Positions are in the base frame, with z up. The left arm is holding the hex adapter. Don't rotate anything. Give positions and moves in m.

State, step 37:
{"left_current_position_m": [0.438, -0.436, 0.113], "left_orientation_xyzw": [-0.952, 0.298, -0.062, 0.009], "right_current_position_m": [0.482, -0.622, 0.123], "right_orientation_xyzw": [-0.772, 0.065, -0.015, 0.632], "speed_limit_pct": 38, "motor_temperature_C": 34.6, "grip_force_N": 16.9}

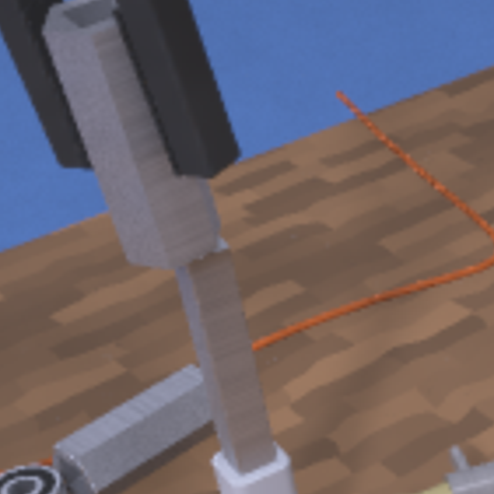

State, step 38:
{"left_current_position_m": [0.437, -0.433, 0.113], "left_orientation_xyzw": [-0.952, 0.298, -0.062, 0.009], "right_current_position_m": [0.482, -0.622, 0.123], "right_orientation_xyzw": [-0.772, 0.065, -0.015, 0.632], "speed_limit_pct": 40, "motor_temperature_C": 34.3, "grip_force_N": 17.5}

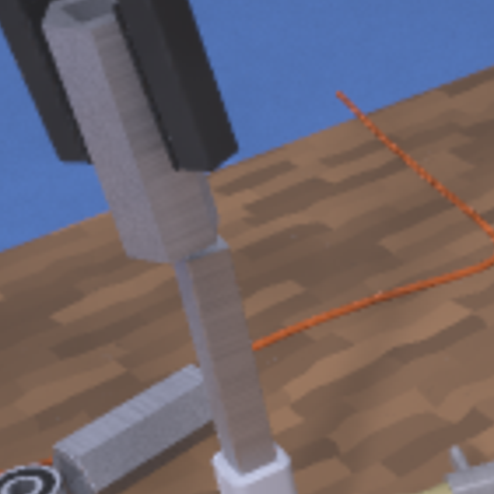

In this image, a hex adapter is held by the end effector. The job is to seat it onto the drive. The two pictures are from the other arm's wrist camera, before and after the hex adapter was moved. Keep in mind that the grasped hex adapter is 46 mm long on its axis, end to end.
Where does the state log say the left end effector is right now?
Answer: [0.437, -0.433, 0.113]
